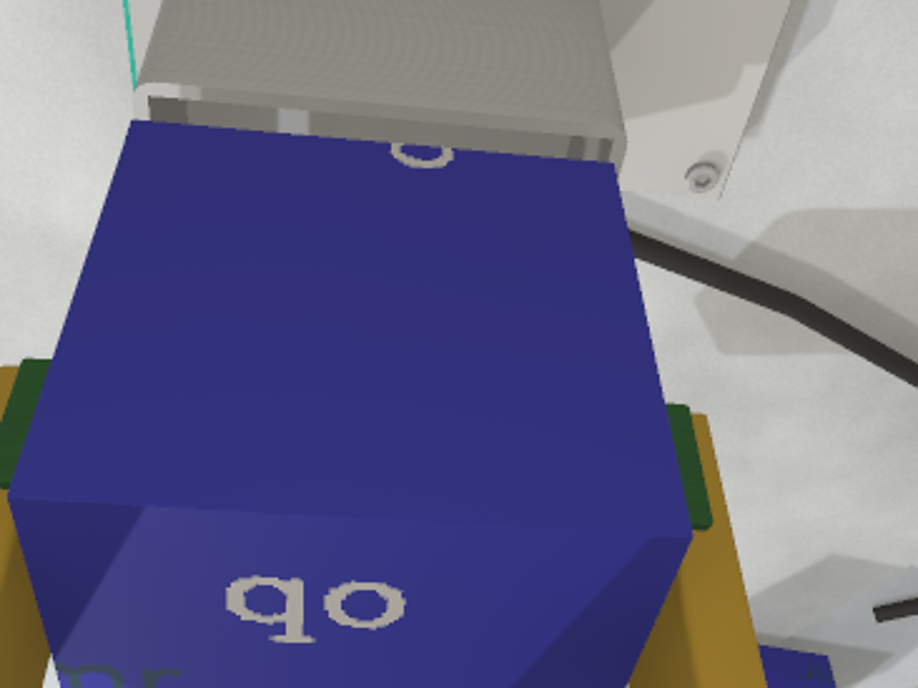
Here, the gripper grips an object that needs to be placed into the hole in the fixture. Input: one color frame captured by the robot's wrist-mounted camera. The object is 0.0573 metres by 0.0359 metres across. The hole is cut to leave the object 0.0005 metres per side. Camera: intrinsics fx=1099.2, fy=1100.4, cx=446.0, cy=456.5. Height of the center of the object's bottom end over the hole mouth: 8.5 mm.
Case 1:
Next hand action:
Tilt the object's tail end 2 degrees away from the camera, pivoting on its leading end. Move the object 0.08 cm right and 0.23 cm away from the camera. Then guide it straight in.
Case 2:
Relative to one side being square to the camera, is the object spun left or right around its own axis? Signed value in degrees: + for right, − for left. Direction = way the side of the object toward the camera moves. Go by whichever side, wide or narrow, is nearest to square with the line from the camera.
1
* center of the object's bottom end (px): (368, 262)
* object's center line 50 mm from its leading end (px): (353, 572)
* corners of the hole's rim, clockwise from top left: (147, 95), (614, 139), (559, 347), (170, 318)
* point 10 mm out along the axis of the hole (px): (373, 283)
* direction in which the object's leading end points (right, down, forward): [-0.02, -0.74, 0.67]
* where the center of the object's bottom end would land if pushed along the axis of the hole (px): (370, 221)
